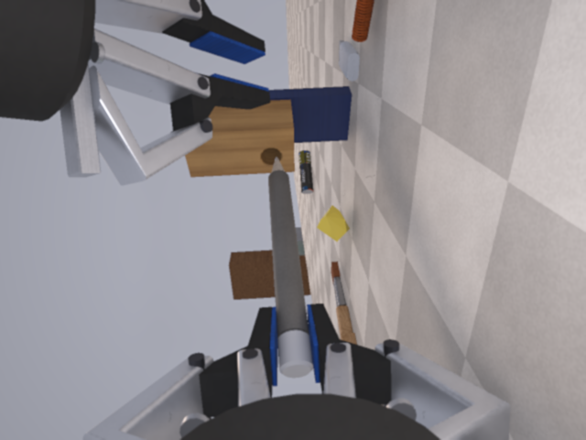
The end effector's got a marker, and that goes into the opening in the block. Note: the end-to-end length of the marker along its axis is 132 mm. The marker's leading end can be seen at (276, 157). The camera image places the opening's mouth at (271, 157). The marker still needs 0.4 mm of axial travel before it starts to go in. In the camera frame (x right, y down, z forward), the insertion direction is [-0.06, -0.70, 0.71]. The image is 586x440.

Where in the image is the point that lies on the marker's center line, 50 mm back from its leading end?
(281, 213)

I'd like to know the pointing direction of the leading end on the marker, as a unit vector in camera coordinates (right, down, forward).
[-0.08, -0.68, 0.73]

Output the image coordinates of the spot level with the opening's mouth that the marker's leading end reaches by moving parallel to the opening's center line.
(276, 157)

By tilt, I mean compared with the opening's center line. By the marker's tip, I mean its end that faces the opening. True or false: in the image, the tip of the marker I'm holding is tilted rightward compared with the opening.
False

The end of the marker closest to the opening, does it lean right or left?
It leans left.

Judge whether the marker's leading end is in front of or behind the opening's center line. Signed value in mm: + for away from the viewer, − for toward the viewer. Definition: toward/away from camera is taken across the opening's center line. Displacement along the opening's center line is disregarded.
0

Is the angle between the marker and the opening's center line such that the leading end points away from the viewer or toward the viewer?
Away

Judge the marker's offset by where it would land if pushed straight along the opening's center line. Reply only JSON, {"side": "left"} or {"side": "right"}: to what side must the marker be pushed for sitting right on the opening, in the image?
{"side": "left"}

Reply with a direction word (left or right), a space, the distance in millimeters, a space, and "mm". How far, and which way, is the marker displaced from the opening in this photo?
right 3 mm
